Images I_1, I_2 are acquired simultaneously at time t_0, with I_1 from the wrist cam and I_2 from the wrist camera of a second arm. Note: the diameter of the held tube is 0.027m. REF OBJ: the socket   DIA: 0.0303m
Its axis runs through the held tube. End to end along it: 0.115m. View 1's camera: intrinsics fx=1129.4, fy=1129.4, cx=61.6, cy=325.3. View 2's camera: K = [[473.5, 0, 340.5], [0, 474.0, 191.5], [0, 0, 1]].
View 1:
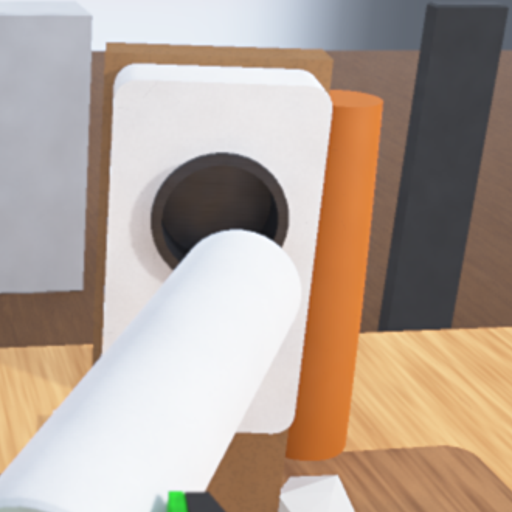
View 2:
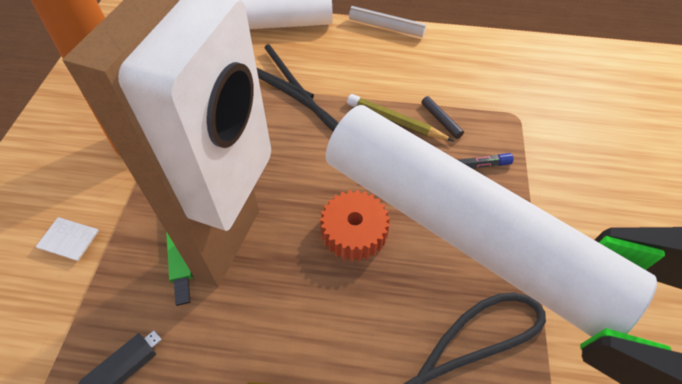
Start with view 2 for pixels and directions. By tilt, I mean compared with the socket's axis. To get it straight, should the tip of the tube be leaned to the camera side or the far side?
Lean it 11.6° to the camera side.

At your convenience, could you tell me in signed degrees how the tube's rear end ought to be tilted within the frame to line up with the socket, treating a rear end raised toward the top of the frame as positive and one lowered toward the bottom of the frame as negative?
+15.1°

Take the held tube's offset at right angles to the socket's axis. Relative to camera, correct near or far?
Far

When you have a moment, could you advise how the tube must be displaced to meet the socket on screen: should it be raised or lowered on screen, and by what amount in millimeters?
Lowered, 1 mm
